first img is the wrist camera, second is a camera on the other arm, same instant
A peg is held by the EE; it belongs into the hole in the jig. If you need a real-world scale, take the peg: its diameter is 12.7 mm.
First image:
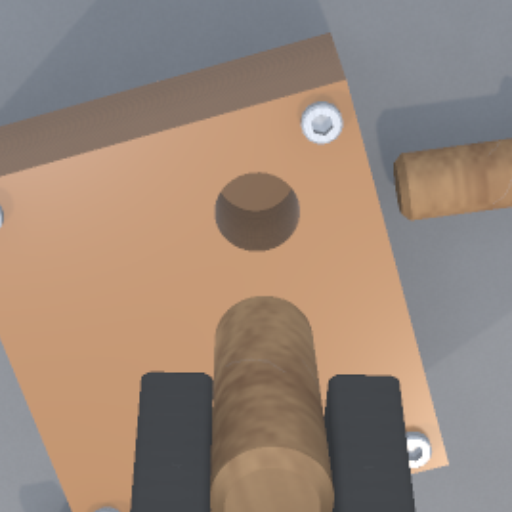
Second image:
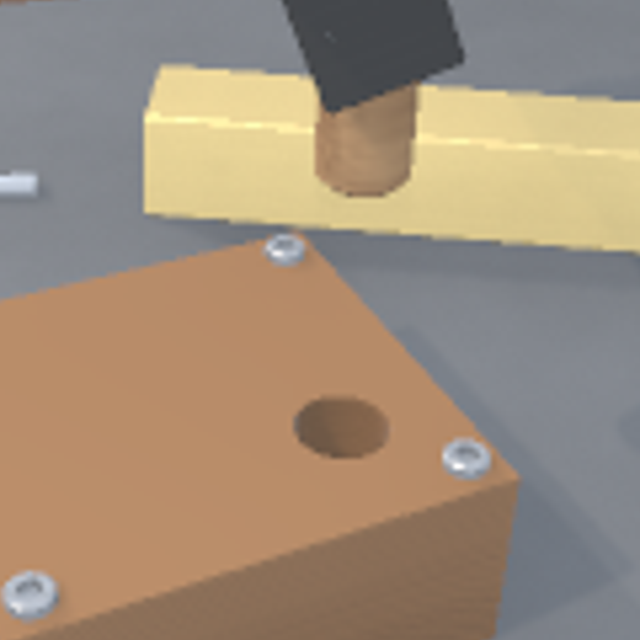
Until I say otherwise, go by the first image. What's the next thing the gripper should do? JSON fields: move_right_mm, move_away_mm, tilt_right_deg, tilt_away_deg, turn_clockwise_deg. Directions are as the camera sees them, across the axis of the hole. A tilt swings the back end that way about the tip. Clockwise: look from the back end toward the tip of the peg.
{"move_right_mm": 0.0, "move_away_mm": -0.1, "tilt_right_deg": 0, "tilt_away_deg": 0, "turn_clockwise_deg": 0}
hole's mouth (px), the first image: (257,212)
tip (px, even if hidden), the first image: (263,334)
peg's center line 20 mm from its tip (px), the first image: (267,418)
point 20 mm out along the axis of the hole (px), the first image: (259,263)
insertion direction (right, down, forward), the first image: [0.00, -0.36, 0.93]
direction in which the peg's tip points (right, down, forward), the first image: [0.00, -0.36, 0.93]
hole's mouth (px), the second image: (341,426)
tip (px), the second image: (361,178)
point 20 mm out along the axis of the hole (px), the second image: (351,313)
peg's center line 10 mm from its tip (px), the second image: (367,110)
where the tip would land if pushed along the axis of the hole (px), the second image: (340,426)
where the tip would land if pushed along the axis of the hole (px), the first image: (257,213)
